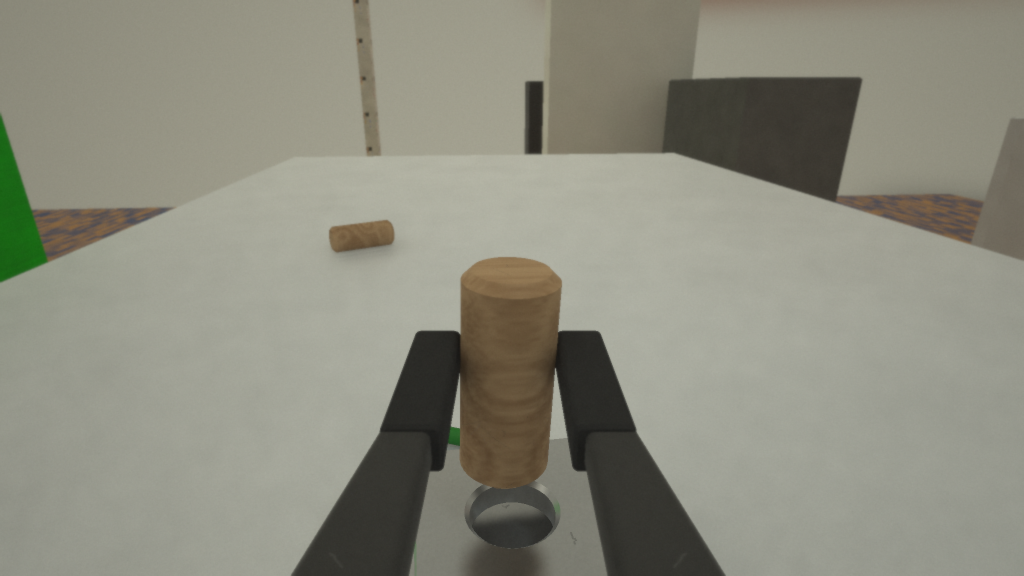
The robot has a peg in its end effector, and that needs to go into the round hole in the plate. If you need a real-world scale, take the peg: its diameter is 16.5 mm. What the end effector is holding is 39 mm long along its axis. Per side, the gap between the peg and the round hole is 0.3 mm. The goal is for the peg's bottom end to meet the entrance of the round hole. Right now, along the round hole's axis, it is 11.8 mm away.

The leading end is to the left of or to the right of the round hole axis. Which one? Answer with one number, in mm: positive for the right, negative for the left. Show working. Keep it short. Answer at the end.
Leading end at (503, 464), round hole at (512, 509)
Gap along the axis ≈ 11.8 mm
Pushed straight in, it lands at (503, 513)
Its miss has a component of 8.8 px to the left
Scale that way ≈ 5.07 px/mm
Offset = 8.8 / 5.07 = 1.7 mm
Answer: -1.7

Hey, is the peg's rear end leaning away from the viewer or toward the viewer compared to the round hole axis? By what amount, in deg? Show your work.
If it were straight, the peg would be seen about 51° from end-on
It's seen about 50° from end-on
Its rear end leans 51 - 50 = 1° toward the viewer, so its leading end points away from the viewer
Answer: 1° toward

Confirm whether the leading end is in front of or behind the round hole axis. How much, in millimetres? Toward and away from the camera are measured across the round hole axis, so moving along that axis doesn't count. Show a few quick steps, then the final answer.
Leading end at (503, 464), round hole at (512, 509)
Gap along the axis ≈ 11.8 mm
Pushed straight in, it lands at (503, 513)
Its miss has a component of 3.4 px toward the viewer
Scale that way ≈ 3.77 px/mm
Offset = 3.4 / 3.77 = 0.9 mm
Answer: 0.9 mm in front

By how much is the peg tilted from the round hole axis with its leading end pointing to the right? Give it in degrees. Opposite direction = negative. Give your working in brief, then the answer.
Leading end at (503, 464)
30 mm back along its center line: (509, 319)
If it were straight, that would be at (502, 318)
The difference has a component of 6.8 px to the right
At about 5.94 px/mm, that's 6.8 / 5.94 = 1.1 mm
Its rear end leans asin(1.1 / 30) = 2° that way, so its leading end points to the left
Answer: -2
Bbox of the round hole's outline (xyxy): [469, 480, 555, 544]
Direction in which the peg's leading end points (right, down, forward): [-0.04, 0.93, 0.37]
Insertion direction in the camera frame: [0.00, 0.94, 0.35]
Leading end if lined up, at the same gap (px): (512, 460)
